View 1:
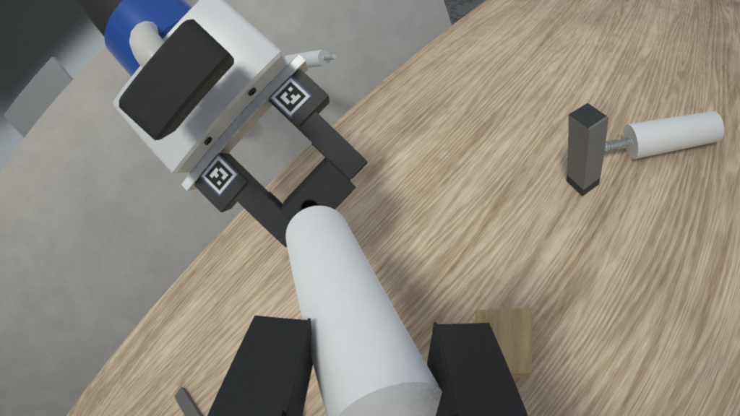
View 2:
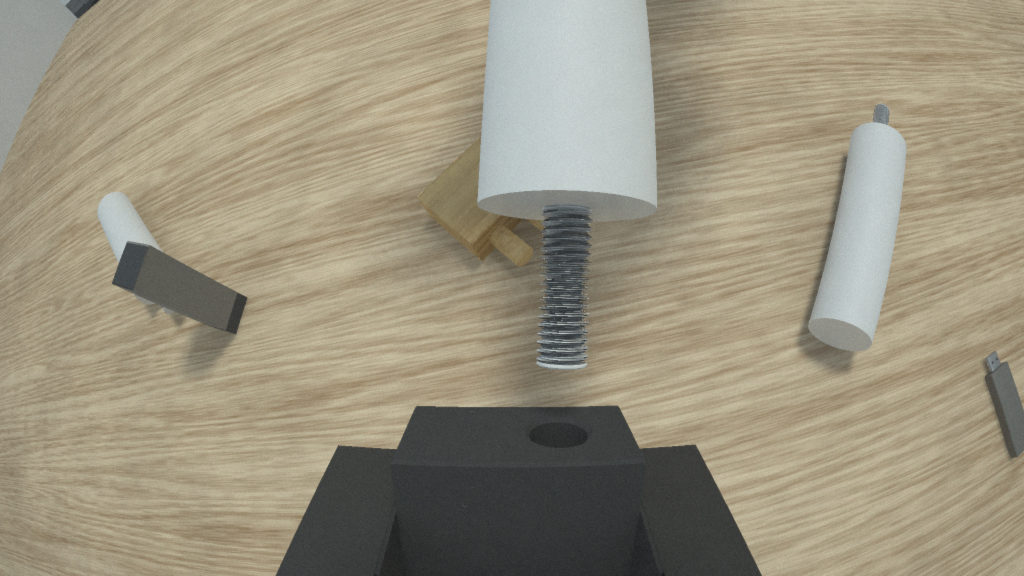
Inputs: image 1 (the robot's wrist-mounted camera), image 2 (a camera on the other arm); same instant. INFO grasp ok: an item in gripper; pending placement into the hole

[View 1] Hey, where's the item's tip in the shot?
(310, 214)
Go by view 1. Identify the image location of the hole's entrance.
(309, 209)
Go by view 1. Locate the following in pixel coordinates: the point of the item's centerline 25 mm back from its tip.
(317, 236)
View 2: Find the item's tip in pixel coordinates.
(561, 365)
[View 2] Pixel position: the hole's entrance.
(558, 431)
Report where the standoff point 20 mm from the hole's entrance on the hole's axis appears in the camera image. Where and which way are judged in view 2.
(562, 309)
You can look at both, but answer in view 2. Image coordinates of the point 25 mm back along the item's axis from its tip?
(567, 201)
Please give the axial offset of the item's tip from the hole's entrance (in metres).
0.011
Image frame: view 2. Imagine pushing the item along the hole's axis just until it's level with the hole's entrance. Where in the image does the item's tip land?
(559, 431)
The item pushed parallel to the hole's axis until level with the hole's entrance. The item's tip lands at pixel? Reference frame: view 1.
(309, 209)
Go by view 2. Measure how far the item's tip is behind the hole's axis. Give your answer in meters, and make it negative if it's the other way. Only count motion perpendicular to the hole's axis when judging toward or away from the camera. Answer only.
0.000
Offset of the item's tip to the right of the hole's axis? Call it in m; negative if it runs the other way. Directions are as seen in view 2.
0.000
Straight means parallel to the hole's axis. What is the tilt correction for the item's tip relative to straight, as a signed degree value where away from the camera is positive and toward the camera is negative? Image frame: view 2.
+11°
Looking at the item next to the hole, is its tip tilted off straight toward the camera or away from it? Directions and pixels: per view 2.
Its tip is tilted off toward the camera.
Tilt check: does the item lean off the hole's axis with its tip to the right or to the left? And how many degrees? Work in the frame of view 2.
1° left
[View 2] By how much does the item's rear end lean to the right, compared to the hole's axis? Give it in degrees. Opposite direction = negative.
1
